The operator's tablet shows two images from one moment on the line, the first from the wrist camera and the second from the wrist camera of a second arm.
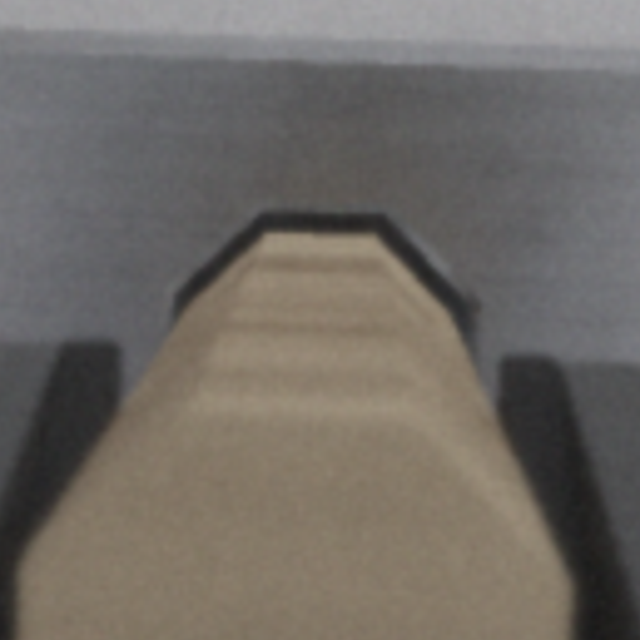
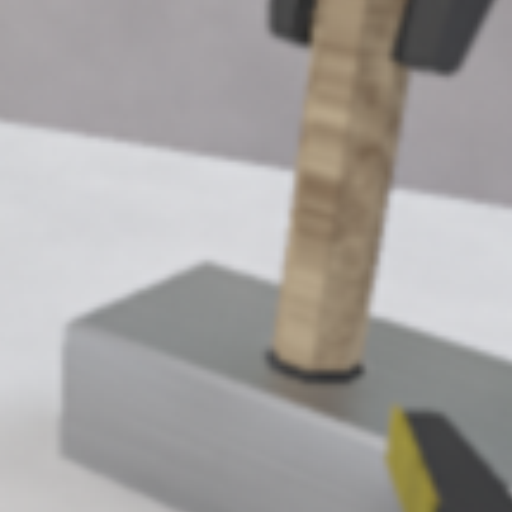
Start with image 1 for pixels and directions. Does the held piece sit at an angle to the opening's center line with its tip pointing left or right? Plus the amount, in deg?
0°
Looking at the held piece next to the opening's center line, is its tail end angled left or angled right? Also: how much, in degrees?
0°
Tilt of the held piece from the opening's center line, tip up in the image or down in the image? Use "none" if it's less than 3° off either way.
none
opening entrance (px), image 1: [319, 361]
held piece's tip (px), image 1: [317, 365]
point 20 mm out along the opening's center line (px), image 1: [319, 397]
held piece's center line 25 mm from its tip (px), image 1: [313, 413]
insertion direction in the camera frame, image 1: [0.03, -0.05, 1.00]
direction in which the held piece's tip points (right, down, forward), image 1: [0.04, -0.05, 1.00]
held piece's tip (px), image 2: [316, 352]
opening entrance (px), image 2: [315, 360]
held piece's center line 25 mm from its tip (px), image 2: [336, 218]
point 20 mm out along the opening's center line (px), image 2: [330, 255]
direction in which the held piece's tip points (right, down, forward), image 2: [-0.05, 0.87, 0.49]
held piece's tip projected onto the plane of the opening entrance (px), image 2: [315, 360]
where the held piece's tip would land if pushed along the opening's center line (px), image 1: [317, 362]
